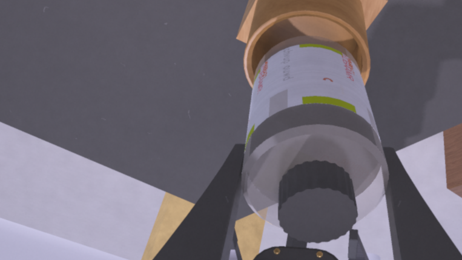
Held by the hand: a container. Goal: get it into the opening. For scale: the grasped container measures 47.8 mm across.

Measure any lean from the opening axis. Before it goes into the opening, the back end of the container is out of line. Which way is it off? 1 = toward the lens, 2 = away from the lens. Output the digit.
1
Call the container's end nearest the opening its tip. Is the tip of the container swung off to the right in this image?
No.
